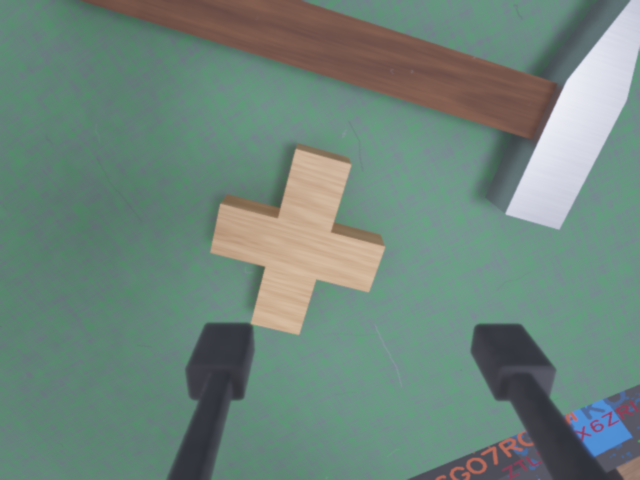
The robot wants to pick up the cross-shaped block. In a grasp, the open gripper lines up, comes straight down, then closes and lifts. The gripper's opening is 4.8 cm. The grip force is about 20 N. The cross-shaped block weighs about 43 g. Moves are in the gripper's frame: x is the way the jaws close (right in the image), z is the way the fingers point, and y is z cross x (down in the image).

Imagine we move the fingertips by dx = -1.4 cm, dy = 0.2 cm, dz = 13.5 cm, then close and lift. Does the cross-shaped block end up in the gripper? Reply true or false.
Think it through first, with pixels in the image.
Open fingertips: [262, 187] and [357, 187]
Their height above the table: 0.7 cm
Way in: clear.
The fingers overlap it by 1.1 cm from their tips.
Width at the pads: 2.8 cm
Once gripped, the pads press on it about 15° from head-on.
Weight: about 43 g
Center of mass: [298, 243], 3.0 cm horizontally from the middle of where it's gripped
The pads can hold that.
Answer: true
